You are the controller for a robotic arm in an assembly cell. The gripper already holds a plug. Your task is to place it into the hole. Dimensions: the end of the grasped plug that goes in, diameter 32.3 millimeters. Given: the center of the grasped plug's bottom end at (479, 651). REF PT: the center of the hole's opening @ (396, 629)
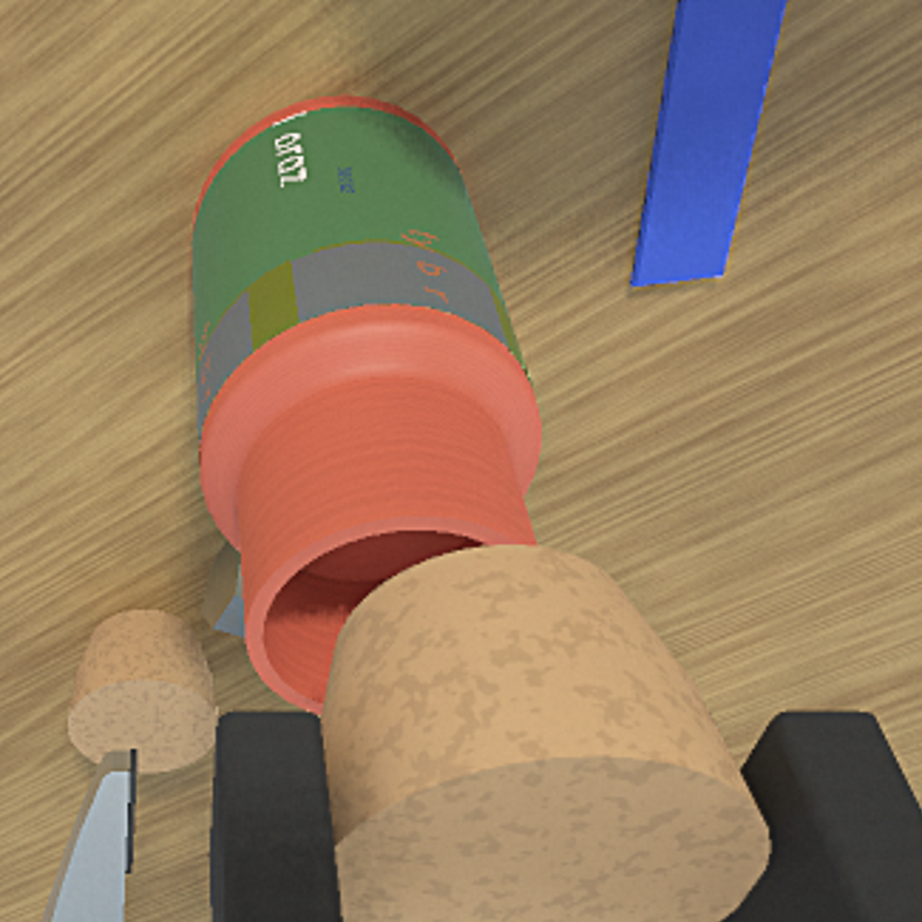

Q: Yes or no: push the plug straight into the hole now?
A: No. Shift the plug 7.8 mm to the left and 24.4 mm further from the camera. Then guide it straight in.
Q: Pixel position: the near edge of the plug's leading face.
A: (463, 549)
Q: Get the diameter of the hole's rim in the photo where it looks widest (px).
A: 273 px
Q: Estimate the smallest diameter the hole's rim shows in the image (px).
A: 178 px
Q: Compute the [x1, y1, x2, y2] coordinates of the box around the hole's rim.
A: [264, 530, 533, 712]
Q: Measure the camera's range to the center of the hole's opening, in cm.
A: 14.8 cm
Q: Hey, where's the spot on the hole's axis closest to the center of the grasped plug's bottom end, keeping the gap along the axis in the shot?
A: (428, 810)
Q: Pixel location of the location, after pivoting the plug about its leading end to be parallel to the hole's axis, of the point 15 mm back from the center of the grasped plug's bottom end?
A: (510, 786)
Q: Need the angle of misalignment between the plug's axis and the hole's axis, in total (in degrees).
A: 0°
